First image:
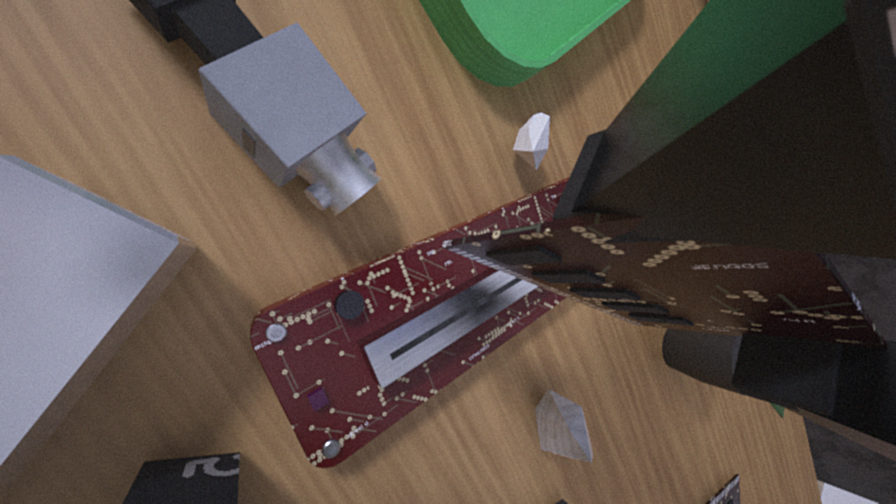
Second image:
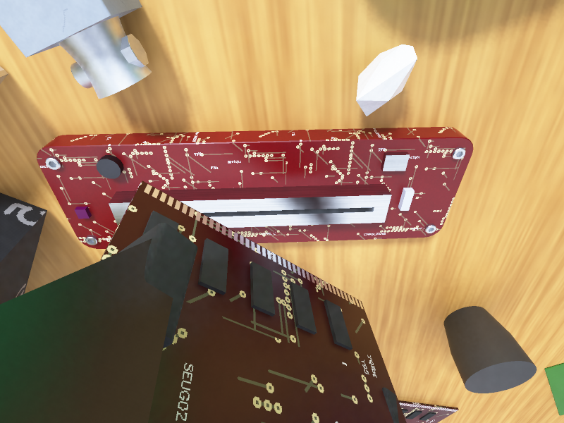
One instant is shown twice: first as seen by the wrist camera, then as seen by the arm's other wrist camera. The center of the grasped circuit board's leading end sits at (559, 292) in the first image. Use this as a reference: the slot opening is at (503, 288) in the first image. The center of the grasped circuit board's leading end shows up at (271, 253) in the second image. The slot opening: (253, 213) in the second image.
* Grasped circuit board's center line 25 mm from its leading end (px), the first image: (650, 295)
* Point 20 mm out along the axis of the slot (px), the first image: (552, 293)
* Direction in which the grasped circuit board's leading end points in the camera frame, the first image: [-0.56, 0.08, 0.83]
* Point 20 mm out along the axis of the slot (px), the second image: (252, 255)
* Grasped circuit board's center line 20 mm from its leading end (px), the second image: (276, 307)
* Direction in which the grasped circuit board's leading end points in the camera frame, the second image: [-0.10, -0.58, 0.81]
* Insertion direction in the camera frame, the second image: [-0.05, -0.60, 0.79]
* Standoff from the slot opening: 17.1 mm
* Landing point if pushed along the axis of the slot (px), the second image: (270, 218)
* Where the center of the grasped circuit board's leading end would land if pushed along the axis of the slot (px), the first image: (517, 288)
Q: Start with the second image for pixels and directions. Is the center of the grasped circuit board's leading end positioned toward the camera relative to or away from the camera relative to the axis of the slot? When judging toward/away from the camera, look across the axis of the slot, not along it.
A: Away
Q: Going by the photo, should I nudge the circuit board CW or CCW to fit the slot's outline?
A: Nudge it 41° CCW.
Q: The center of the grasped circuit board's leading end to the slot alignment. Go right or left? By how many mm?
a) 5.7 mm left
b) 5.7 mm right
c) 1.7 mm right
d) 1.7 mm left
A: a
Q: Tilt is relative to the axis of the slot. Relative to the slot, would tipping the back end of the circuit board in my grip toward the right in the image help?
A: No
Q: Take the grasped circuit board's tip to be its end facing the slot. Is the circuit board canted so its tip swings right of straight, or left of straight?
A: Left
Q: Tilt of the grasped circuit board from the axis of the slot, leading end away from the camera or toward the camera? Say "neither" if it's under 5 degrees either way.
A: neither
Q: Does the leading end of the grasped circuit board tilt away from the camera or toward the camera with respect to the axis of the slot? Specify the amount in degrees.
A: Away, 2 degrees
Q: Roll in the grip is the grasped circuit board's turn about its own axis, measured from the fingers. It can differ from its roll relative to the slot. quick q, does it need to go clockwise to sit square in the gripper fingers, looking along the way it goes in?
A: yes
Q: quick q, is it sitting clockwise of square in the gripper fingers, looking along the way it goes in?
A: no
